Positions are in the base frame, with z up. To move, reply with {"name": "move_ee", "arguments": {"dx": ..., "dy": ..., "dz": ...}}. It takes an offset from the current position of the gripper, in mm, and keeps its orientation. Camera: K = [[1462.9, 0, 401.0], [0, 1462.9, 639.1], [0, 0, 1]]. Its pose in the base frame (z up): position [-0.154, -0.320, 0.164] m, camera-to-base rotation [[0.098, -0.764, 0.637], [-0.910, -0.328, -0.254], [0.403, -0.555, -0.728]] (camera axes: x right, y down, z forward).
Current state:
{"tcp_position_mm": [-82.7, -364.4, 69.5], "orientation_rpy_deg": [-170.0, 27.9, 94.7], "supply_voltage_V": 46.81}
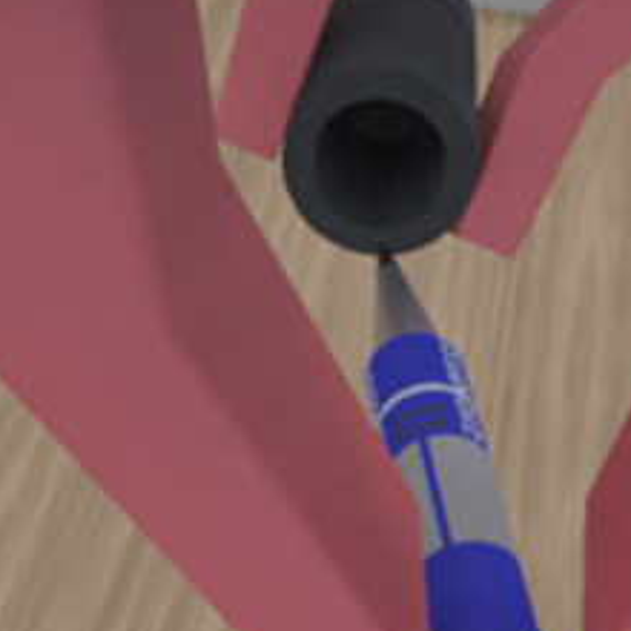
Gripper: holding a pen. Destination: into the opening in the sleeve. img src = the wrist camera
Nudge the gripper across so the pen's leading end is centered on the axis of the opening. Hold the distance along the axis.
{"name": "move_ee", "arguments": {"dx": 0.9, "dy": 3.4, "dz": 5.9}}
